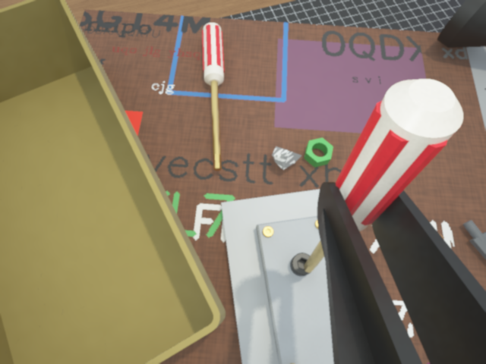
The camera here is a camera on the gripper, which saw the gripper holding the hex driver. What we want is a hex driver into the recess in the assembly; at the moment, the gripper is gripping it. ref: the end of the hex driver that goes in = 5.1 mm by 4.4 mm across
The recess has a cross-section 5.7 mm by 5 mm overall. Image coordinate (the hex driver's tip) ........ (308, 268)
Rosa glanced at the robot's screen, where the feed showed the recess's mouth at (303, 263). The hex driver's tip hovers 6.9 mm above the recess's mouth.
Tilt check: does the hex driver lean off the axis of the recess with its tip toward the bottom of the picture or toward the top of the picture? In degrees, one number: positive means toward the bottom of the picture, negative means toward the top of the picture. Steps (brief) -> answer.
Tip at (308, 268)
50 mm back along its center line: (333, 233)
If it were straight, that would be at (337, 252)
The difference has a component of 19.0 px toward the top of the picture
At about 2.81 px/mm, that's 19.0 / 2.81 = 6.8 mm
Its back end leans asin(6.8 / 50) = 8° that way, so its tip points toward the bottom of the picture
Answer: 8
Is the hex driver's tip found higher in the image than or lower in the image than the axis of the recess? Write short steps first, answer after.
Tip at (308, 268), recess at (303, 263)
Gap along the axis ≈ 6.9 mm
Pushed straight in, it lands at (305, 269)
Its miss has a component of 5.9 px toward the bottom of the picture
Scale that way ≈ 1.98 px/mm
Offset = 5.9 / 1.98 = 3.0 mm
Answer: Lower
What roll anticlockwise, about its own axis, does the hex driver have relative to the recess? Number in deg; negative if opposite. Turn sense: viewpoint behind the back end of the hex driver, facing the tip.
0
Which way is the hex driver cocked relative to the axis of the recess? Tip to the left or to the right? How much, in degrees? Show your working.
Tip at (308, 268)
50 mm back along its center line: (333, 233)
If it were straight, that would be at (337, 252)
The difference has a component of 2.1 px to the left
At about 2.78 px/mm, that's 2.1 / 2.78 = 0.8 mm
Its back end leans asin(0.8 / 50) = 1° that way, so its tip points to the right
Answer: Right, 1°
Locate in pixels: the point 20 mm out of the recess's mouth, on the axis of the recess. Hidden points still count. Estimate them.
(311, 258)
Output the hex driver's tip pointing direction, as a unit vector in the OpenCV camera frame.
[0.00, 0.49, 0.87]
